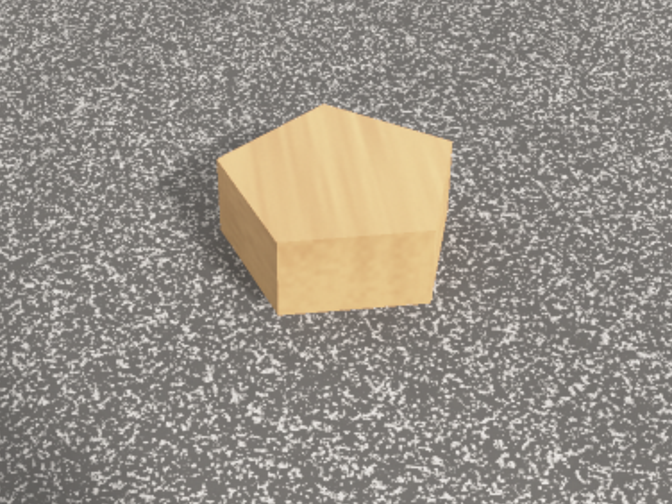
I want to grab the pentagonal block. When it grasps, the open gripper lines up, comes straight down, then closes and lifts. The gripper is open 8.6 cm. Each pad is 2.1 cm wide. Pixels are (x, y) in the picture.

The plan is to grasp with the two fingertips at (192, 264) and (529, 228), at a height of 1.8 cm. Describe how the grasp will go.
It's held firmly, and lifts cleanly.
